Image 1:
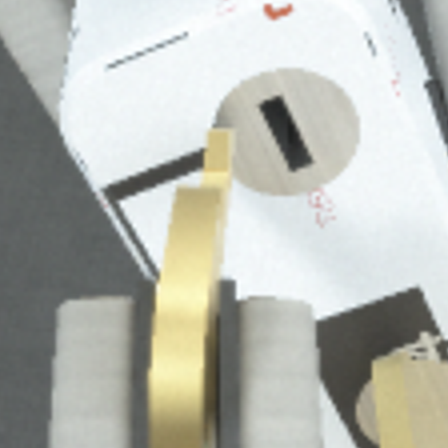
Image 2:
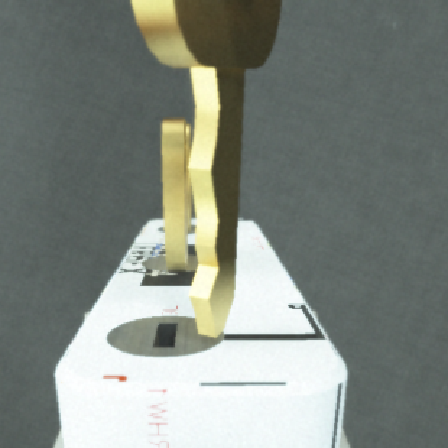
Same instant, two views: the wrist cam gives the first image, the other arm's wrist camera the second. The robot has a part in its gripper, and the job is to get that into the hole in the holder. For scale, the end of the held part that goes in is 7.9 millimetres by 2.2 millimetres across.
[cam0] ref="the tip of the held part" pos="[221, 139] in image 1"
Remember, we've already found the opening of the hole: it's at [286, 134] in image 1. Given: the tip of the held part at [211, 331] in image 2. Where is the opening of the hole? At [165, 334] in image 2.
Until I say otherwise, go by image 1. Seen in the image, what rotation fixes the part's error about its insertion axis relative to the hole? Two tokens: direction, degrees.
anticlockwise 25

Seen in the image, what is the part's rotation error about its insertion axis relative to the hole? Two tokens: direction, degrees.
clockwise 25

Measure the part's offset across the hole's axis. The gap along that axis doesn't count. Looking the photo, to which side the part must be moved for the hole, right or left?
Right

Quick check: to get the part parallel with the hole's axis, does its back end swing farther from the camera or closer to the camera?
farther

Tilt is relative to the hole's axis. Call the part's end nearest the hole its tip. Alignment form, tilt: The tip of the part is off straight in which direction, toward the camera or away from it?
The tip is off straight by 5° away from the camera.

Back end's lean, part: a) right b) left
b
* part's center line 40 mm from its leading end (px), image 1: [188, 399]
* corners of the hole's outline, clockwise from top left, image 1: [256, 103], [281, 93], [314, 163], [290, 172]
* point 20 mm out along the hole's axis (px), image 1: [294, 262]
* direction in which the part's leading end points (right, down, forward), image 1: [0.07, -0.59, 0.80]
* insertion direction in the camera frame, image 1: [0.01, -0.66, 0.75]
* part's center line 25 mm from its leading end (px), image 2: [217, 83]
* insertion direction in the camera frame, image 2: [0.00, 0.93, 0.38]
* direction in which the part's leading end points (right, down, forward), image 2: [-0.02, 0.88, 0.47]
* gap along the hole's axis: 1.4 mm
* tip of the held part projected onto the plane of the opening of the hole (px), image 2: [211, 343]
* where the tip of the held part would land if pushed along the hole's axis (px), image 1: [221, 131]
